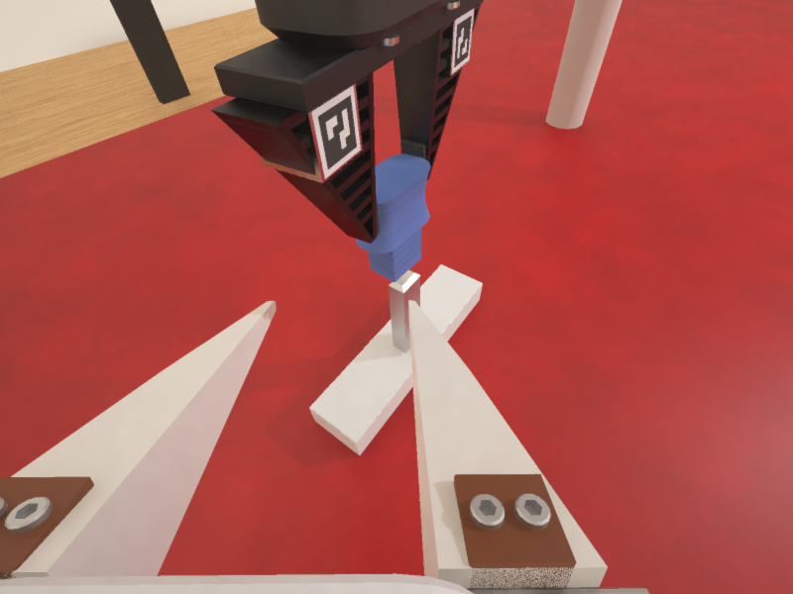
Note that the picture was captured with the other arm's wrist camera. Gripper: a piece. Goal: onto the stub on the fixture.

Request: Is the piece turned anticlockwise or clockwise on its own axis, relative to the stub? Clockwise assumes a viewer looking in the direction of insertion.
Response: clockwise
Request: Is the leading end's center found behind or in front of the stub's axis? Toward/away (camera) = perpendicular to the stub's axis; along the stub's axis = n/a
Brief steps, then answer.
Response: Leading end at (396, 263), stub at (404, 277)
Gap along the axis ≈ 11.9 mm
Pushed straight on, it lands at (397, 282)
Its miss has a component of 4.4 px toward the viewer
Scale that way ≈ 1.55 px/mm
Offset = 4.4 / 1.55 = 2.8 mm
Answer: in front
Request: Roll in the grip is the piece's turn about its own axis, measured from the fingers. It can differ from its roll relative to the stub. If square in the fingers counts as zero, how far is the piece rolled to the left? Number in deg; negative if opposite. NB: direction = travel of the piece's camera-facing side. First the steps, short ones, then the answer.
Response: Across its leading end, its midline runs from (383, 256) to (408, 270)
Square in the fingers, that would run from (382, 258) to (410, 268)
So it's rolled about 10° to the left
Answer: 10
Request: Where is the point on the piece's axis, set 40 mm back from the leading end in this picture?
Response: (390, 183)
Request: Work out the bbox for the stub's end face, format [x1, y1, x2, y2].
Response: [394, 269, 414, 285]
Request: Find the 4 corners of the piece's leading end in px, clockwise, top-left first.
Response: (369, 269), (397, 245), (422, 257), (394, 283)
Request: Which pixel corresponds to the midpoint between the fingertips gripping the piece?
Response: (391, 204)
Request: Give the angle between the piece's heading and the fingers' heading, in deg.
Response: 1°
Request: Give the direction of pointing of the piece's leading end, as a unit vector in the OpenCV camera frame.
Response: [0.05, 0.65, 0.76]
